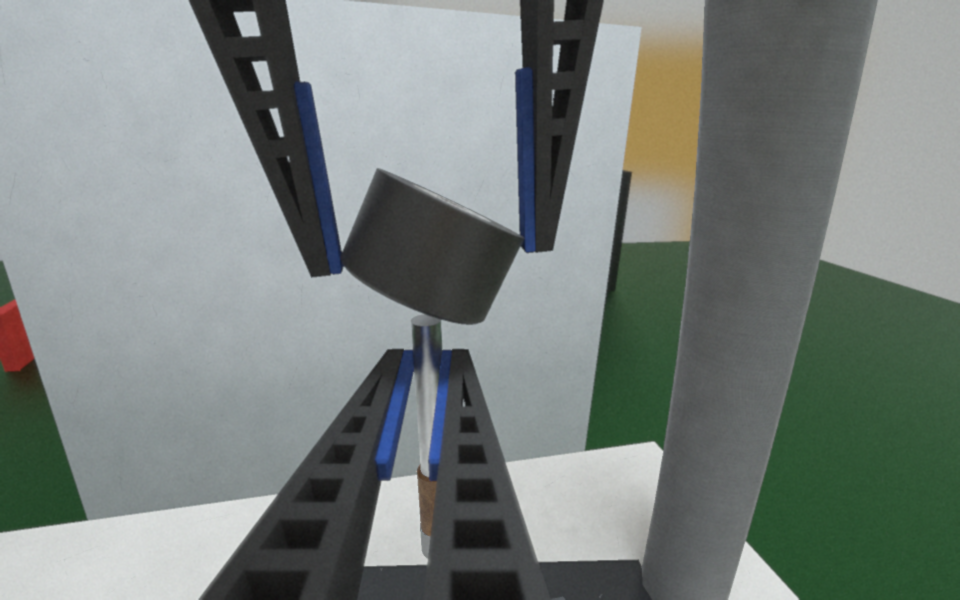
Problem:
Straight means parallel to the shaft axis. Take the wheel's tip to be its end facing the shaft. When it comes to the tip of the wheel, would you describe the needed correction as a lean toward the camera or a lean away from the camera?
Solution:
Away

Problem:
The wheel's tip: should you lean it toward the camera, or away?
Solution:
away

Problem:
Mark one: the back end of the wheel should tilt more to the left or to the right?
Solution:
left

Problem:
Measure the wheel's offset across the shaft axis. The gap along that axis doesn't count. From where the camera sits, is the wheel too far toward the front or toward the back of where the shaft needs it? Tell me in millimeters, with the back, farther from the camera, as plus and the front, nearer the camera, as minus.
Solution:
-2.7 mm

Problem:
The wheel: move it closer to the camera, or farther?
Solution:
Farther

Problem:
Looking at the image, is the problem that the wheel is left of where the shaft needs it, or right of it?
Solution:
It's left of it.
